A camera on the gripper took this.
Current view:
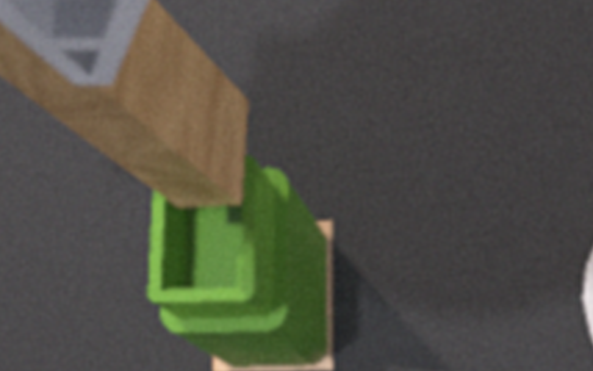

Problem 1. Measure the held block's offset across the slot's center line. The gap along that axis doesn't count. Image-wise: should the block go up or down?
Down
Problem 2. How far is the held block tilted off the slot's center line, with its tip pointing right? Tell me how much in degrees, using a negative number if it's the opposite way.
5
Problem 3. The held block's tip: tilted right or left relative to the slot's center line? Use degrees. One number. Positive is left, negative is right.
-5
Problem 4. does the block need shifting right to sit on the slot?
no
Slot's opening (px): (202, 228)
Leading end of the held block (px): (213, 153)
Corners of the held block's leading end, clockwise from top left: (186, 104), (248, 100), (241, 204), (178, 207)
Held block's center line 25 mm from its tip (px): (136, 85)
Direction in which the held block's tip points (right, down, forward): [0.17, 0.39, 0.91]
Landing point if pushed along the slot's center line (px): (223, 165)
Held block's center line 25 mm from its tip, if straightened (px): (154, 80)
